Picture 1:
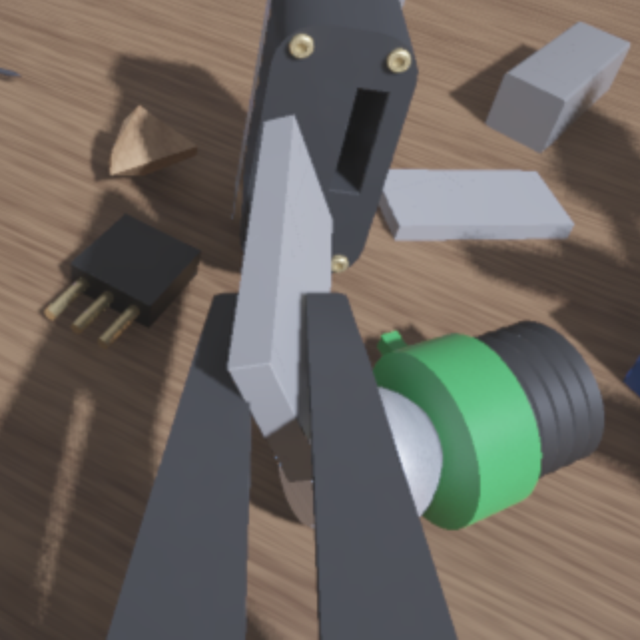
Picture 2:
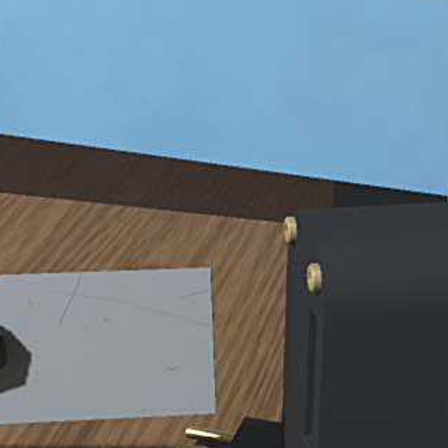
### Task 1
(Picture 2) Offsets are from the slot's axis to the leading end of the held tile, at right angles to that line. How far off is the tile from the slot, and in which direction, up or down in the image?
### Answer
8.9 mm up
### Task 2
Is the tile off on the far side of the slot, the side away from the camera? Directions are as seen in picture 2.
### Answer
Yes
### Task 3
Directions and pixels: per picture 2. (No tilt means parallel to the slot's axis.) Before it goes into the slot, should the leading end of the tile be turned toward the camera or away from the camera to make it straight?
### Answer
away
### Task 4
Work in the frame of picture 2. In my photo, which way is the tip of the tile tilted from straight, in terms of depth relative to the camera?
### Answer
Toward the camera
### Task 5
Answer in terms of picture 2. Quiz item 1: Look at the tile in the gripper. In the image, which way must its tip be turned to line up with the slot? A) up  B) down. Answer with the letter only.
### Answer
A
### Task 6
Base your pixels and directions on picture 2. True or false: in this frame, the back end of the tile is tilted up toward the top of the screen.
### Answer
True
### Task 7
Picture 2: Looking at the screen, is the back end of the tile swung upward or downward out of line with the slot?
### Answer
upward
